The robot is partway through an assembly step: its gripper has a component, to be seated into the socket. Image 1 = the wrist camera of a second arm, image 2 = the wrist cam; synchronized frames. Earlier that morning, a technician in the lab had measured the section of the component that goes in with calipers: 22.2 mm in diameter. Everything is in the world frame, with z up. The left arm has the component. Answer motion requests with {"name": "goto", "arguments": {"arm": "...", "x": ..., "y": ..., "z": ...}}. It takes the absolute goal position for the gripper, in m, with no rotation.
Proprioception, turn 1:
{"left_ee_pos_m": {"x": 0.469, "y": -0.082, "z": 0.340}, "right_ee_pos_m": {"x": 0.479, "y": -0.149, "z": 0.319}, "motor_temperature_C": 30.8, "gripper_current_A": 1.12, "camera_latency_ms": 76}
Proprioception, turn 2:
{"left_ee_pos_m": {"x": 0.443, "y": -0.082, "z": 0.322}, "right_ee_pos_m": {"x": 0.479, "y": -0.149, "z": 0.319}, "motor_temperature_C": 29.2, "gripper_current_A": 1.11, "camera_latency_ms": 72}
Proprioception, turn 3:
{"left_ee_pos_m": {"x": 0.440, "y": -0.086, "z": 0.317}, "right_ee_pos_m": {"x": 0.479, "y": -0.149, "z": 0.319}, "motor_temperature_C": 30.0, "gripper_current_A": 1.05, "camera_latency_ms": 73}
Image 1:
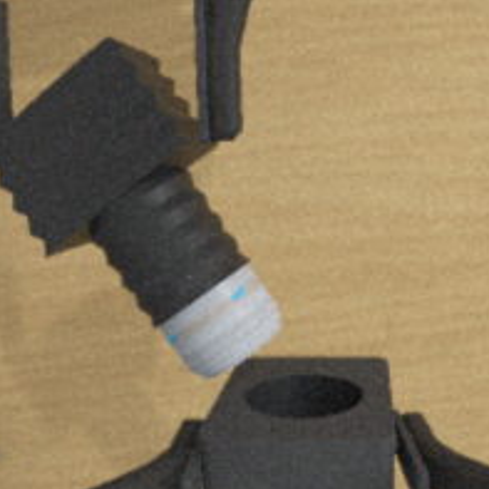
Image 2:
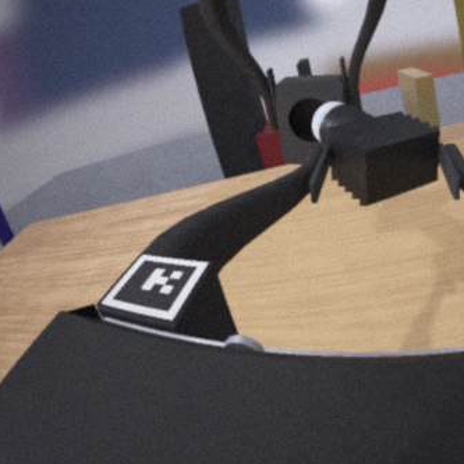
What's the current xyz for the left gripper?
{"x": 0.440, "y": -0.086, "z": 0.317}
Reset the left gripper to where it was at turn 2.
{"name": "goto", "arguments": {"arm": "left", "x": 0.443, "y": -0.082, "z": 0.322}}
